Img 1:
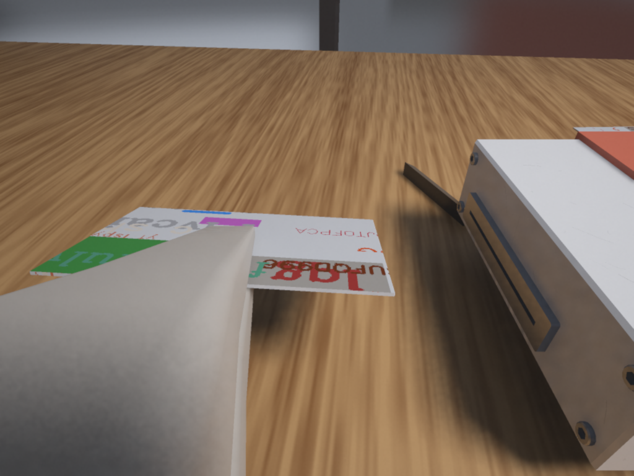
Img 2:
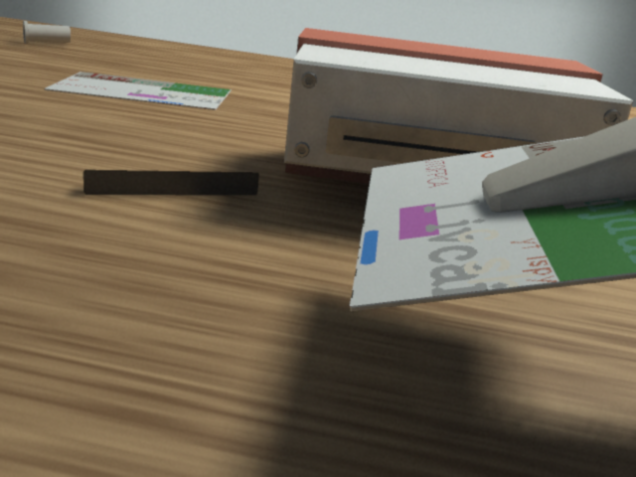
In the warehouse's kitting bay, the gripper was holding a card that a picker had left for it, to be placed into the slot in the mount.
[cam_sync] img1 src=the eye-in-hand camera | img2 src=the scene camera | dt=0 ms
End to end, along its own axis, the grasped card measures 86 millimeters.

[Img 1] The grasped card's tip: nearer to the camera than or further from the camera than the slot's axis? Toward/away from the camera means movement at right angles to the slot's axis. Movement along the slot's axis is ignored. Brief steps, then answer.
Img 1: tip at (381,249), slot at (496,257)
Img 2: tip at (477,154), slot at (430,148)
Let g be the gap along the axis, d the offset away from img 1's camera, and s the offset downward in img 1
s ≈ -2.6 mm
In img 1 it looks 30.8 mm out along the axis: 0.9 g + 0.43 d = 30.8
In img 2 it looks 10.8 mm across the axis (right is positive): -0.98 d + 0.22 s = 10.8
Solving: g = 39.8 mm, d = -11.6 mm
Answer: nearer

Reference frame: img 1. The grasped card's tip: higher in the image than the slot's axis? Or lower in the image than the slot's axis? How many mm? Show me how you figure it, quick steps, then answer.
Tip at (381,249), slot at (496,257)
Gap along the axis ≈ 39.6 mm
Pushed straight in, it lands at (514,249)
Its miss has a component of 8.4 px toward the top of the picture
Scale that way ≈ 3.21 px/mm
Offset = 8.4 / 3.21 = 2.6 mm
Answer: higher, 2.6 mm

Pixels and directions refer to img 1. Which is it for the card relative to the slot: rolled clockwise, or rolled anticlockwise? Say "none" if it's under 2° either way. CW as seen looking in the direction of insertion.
anticlockwise

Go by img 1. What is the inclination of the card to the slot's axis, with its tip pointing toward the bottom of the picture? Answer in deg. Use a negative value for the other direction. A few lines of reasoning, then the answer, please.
Tip at (381,249)
50 mm back along its center line: (214,240)
If it were straight, that would be at (213,249)
The difference has a component of 9.6 px toward the top of the picture
At about 3.35 px/mm, that's 9.6 / 3.35 = 2.9 mm
Its rear end leans asin(2.9 / 50) = 3° that way, so its tip points toward the bottom of the picture
Answer: +3

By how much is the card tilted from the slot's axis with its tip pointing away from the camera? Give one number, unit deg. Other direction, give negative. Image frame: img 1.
-1

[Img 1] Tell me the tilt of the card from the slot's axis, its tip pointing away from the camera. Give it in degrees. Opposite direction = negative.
-1
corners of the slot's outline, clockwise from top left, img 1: (471,210), (534,319), (532,323), (470,214)
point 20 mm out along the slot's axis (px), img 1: (435,257)
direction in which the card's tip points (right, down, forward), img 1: [1.00, 0.06, -0.03]
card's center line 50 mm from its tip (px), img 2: (502,212)
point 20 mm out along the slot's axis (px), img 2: (435,165)
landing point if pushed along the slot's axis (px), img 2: (458,120)

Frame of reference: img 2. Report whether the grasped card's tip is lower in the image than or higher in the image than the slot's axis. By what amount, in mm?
higher, 8.6 mm

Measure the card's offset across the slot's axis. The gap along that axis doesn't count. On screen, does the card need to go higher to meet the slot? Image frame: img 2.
No
